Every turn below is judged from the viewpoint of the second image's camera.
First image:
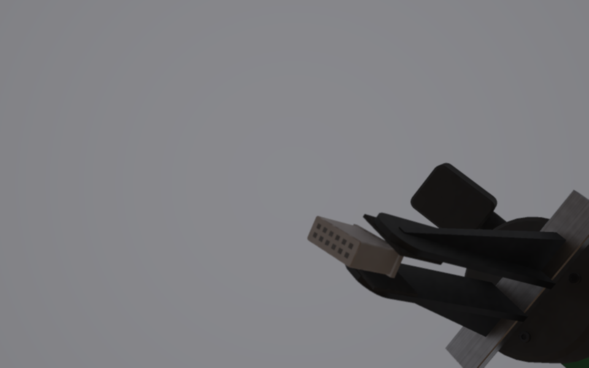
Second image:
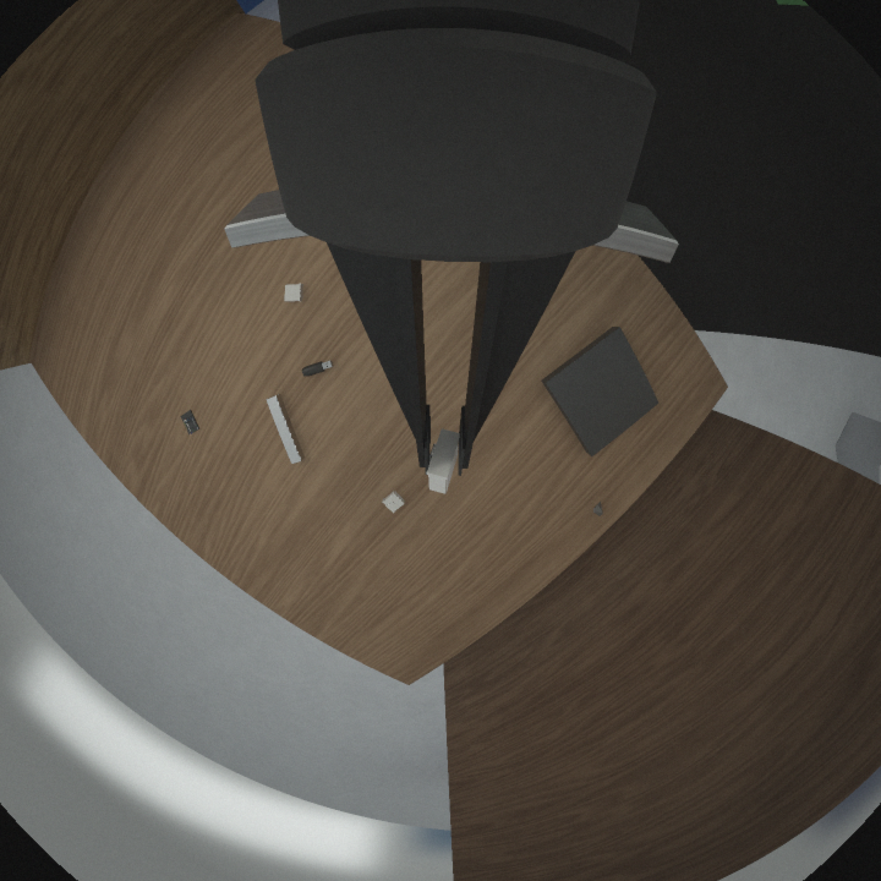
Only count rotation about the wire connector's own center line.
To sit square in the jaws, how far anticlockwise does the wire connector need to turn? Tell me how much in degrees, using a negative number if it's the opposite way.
14

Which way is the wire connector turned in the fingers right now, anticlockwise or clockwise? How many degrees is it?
14° clockwise
